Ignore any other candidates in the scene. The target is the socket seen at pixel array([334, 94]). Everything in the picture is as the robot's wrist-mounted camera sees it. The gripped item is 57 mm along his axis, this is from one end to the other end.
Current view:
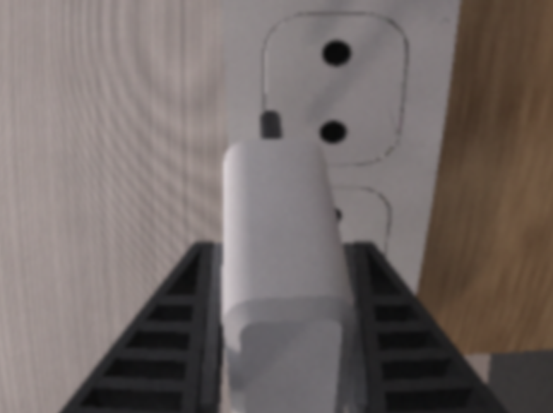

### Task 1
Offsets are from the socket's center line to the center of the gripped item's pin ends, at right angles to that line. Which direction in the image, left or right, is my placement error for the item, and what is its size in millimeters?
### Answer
Left, 14 mm

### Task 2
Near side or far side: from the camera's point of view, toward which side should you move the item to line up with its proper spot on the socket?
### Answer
Near side

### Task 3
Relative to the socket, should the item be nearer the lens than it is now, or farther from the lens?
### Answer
Nearer

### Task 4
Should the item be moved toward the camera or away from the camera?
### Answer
toward the camera

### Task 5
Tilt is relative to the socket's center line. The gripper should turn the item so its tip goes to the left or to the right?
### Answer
So the tip goes to the right.
